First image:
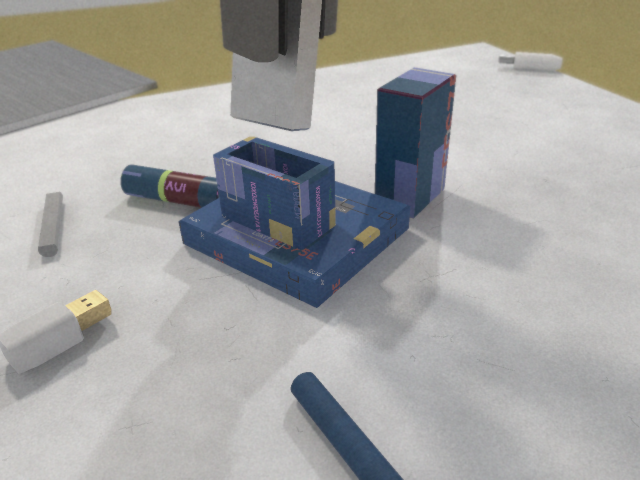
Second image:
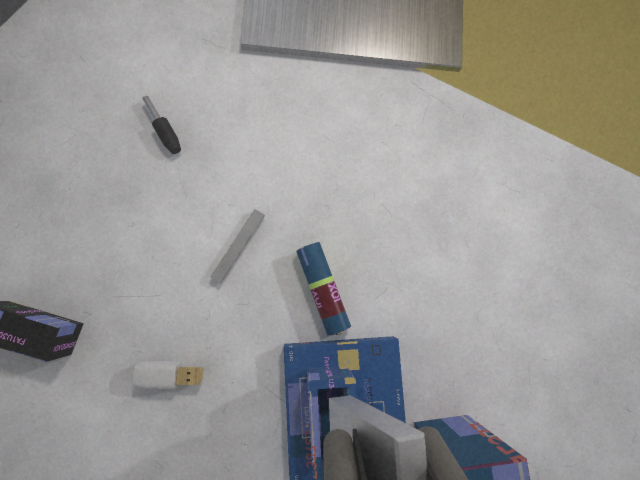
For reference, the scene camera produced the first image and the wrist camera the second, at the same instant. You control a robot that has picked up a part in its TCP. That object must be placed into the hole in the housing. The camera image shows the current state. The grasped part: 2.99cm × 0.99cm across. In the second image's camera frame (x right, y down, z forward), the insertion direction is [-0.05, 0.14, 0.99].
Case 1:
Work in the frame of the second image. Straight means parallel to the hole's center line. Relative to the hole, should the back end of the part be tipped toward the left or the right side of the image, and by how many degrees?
Toward the left side, 16.2 degrees

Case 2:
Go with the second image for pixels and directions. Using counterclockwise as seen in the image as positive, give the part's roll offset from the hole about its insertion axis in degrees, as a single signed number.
-1.8

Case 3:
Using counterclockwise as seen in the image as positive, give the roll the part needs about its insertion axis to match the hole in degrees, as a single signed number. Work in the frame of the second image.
1.8

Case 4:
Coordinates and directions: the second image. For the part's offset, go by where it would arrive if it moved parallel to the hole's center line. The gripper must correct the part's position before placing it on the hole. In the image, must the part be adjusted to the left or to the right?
To the left

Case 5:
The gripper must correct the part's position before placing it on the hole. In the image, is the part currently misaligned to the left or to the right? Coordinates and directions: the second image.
To the right
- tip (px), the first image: (269, 123)
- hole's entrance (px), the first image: (272, 158)
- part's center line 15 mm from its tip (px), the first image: (272, 80)
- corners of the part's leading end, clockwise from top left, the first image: (233, 118), (249, 117), (306, 130), (291, 131)
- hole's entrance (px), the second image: (334, 427)
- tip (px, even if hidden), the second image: (340, 435)
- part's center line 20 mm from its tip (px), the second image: (361, 452)
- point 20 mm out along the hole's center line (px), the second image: (339, 447)
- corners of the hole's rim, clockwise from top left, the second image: (317, 389), (347, 387), (352, 466), (321, 469)
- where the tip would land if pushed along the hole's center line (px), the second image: (337, 423)
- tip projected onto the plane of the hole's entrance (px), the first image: (272, 156)

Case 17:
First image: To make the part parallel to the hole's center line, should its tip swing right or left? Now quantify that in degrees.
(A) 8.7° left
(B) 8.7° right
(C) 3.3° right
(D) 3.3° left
B

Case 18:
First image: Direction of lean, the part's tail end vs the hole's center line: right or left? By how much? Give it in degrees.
8.7° right

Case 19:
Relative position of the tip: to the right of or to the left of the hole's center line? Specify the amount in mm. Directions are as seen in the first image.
0.1 mm left

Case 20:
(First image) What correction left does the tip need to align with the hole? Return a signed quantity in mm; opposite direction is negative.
-0.1
